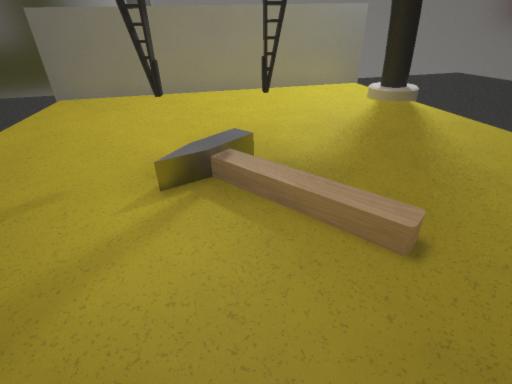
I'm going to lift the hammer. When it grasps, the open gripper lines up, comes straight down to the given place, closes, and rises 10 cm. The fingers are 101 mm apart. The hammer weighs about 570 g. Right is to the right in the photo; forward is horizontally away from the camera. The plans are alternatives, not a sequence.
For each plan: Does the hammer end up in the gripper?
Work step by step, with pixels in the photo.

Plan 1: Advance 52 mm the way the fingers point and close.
Open fingertips: [170, 145] and [263, 140]
Their height above the table: 13 mm
Way in: clear.
The fingers overlap it by 14 mm from their tips.
They meet a corner or a slope.
That's too steep for friction to hold.
Answer: No.

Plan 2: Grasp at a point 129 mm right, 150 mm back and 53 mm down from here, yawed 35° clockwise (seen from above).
Open fingertips: [315, 200] and [486, 243]
Their height above the table: 12 mm
Way in: a finger hits the hammer at [313, 193].
Answer: No.
